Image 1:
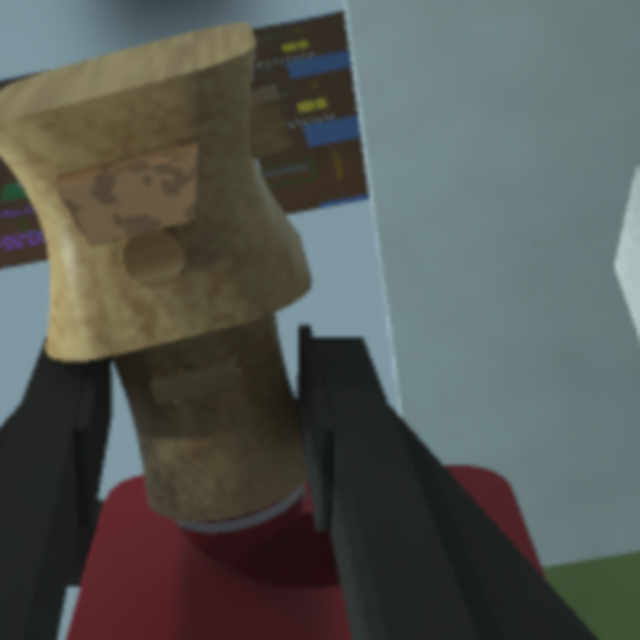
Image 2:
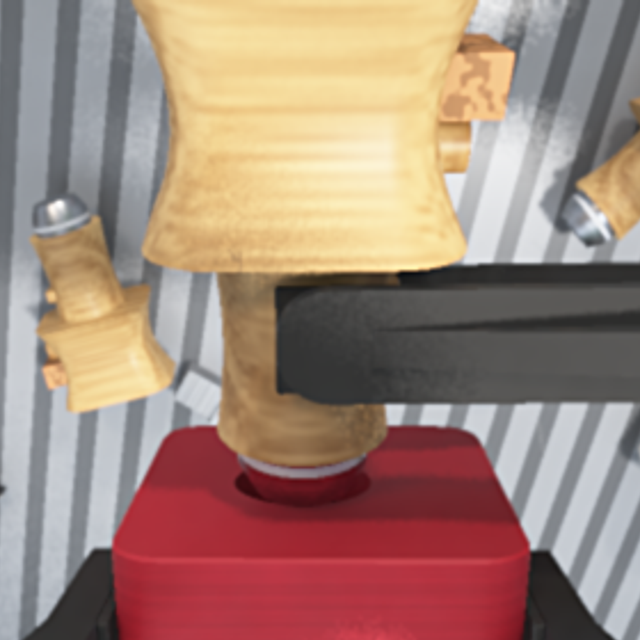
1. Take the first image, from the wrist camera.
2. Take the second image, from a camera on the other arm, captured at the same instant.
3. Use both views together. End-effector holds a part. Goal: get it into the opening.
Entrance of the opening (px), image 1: (304, 548)
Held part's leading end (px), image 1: (248, 533)
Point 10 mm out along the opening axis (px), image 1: (301, 459)
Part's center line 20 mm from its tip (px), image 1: (198, 354)
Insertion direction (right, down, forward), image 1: [0.06, 0.93, 0.36]
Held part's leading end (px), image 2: (302, 482)
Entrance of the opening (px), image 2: (302, 481)
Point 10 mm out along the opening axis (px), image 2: (302, 393)
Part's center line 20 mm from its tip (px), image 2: (302, 300)
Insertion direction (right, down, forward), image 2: [0.00, 0.92, 0.39]
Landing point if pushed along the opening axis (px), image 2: (302, 498)
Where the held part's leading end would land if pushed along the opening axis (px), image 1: (249, 549)

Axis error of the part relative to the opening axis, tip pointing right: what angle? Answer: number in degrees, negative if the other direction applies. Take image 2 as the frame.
-0.2

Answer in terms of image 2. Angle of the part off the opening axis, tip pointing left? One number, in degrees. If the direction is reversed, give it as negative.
0.2

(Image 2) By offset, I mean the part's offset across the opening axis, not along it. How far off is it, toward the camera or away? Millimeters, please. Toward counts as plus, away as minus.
+5.6 mm

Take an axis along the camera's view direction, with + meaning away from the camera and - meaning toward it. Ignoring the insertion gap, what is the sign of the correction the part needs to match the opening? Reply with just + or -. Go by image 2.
+

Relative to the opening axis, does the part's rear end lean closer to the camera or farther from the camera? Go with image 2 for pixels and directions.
Closer
